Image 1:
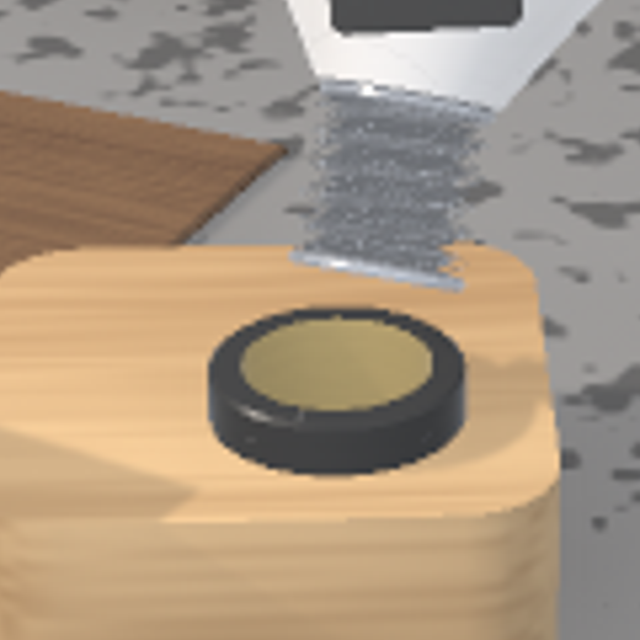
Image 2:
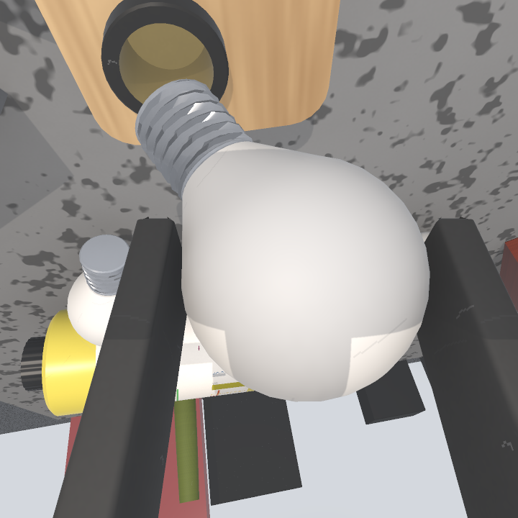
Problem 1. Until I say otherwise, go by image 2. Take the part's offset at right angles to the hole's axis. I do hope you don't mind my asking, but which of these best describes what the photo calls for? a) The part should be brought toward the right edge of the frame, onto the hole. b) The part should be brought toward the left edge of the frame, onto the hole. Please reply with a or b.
b
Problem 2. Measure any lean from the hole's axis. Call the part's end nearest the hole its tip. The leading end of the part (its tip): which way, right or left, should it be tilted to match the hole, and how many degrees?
Right, 28°
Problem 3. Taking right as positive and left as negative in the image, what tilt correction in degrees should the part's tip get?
28°
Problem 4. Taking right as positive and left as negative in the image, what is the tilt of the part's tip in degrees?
-28°
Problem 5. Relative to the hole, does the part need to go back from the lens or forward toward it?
Forward toward the lens, 3.6 mm.
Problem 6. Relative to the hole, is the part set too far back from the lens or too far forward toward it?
Too far back from the lens, 3.6 mm.
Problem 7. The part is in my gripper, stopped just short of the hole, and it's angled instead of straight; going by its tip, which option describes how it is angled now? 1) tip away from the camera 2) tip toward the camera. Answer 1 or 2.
2
